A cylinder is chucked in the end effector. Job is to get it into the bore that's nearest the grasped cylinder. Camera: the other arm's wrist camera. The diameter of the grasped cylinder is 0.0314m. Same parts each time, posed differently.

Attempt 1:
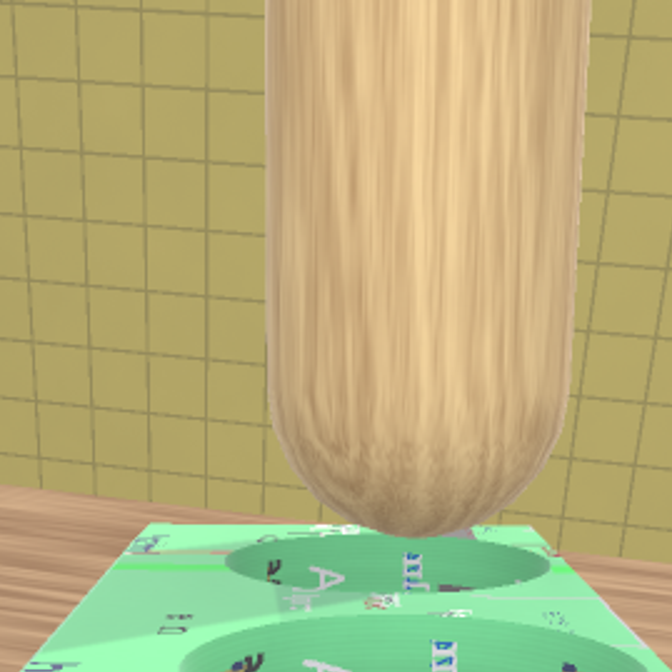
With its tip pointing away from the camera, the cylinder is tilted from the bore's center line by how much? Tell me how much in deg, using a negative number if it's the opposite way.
0

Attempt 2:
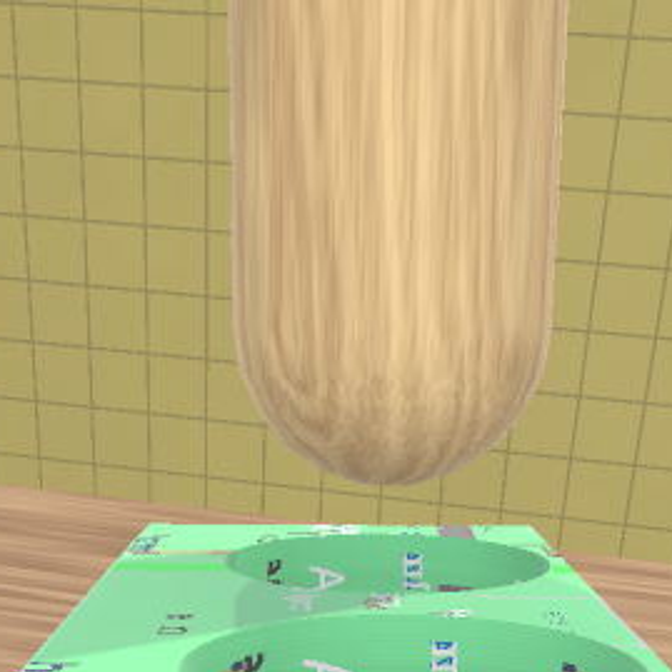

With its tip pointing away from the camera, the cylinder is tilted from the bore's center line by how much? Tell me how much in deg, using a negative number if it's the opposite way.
0

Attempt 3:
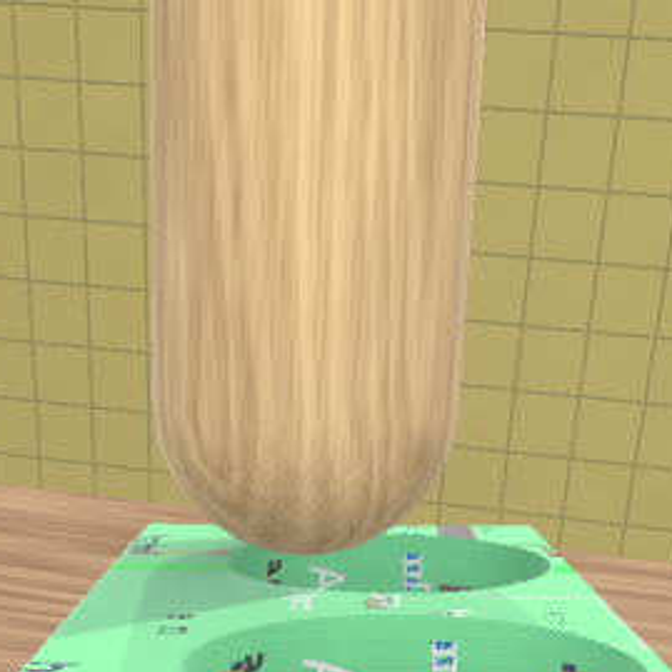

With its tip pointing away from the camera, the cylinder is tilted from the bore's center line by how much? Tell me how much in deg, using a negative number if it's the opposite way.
4

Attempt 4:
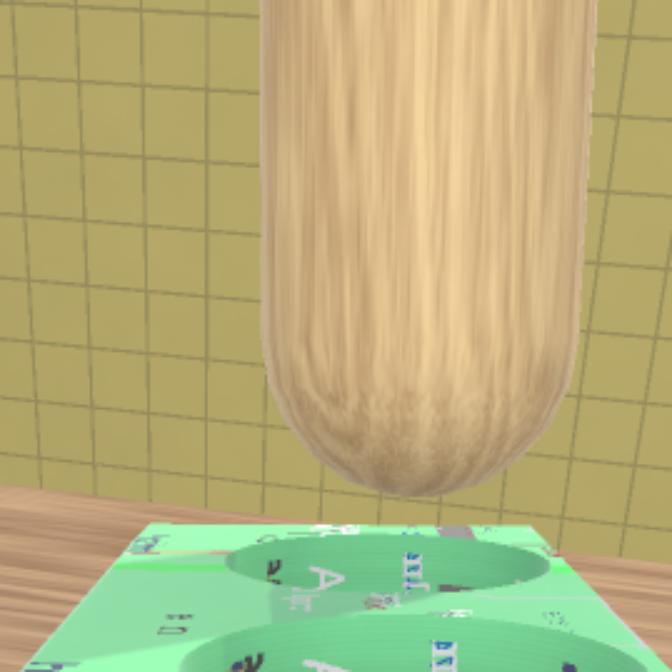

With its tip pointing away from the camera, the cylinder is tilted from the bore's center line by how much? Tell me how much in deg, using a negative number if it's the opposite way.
0
